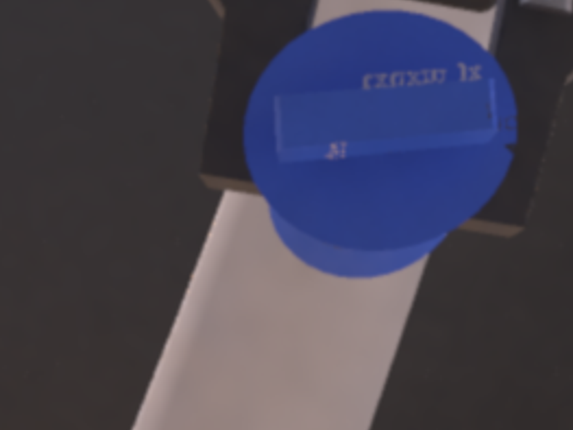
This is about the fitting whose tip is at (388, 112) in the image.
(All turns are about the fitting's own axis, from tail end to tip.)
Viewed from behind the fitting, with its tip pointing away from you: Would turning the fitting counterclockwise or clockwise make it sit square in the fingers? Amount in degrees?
Counterclockwise, 16 deg
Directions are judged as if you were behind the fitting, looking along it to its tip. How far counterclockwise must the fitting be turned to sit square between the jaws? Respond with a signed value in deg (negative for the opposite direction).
16
